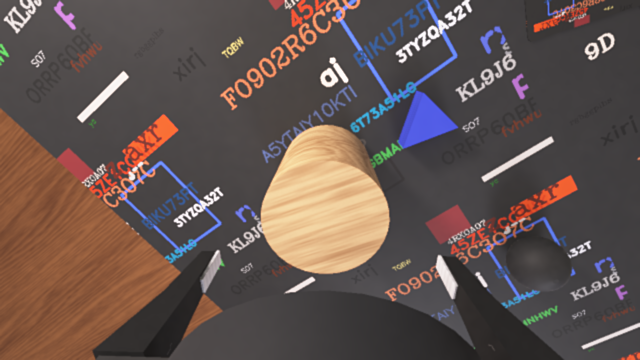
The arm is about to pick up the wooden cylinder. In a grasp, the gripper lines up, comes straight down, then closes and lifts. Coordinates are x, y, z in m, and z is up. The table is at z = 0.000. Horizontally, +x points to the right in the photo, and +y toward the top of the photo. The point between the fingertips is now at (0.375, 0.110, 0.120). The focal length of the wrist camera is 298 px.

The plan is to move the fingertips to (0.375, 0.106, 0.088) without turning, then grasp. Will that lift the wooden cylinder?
No.

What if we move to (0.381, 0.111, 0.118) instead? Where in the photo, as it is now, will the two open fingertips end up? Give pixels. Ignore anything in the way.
(237, 249) and (450, 254)

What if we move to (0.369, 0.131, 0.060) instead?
(241, 162) and (397, 164)
